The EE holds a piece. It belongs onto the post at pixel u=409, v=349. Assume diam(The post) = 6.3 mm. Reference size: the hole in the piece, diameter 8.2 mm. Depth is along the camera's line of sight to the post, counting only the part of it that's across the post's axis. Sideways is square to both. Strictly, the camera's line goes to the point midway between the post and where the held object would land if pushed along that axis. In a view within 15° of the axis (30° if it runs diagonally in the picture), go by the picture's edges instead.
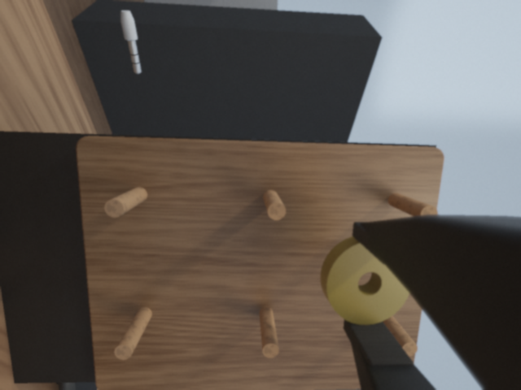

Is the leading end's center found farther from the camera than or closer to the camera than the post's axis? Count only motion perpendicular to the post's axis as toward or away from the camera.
closer
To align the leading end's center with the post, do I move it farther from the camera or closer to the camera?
farther
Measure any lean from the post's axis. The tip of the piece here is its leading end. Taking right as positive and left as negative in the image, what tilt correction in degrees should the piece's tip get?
3°
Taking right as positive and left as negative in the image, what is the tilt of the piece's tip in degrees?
-3°
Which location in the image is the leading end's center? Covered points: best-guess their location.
(360, 274)
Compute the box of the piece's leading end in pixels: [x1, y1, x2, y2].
[320, 234, 399, 312]
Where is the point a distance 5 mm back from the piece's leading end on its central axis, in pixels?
(366, 280)
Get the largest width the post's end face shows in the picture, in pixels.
16 px
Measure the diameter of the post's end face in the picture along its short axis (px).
13 px
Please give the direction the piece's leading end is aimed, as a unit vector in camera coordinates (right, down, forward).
[-0.10, -0.15, 0.98]
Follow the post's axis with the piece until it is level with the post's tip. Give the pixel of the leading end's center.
(355, 269)
